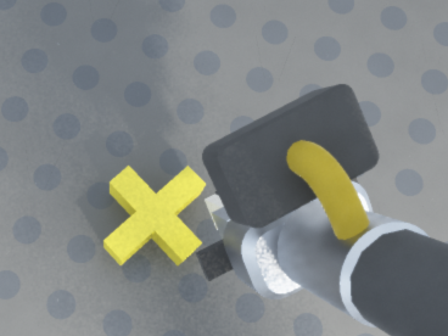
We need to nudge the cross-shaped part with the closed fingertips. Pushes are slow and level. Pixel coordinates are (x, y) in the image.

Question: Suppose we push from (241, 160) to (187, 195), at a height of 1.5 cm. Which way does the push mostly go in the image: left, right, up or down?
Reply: left

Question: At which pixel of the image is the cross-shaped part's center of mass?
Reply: (153, 216)

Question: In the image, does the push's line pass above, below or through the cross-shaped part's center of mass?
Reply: Through it

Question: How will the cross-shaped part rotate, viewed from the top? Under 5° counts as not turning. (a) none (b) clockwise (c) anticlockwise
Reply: a
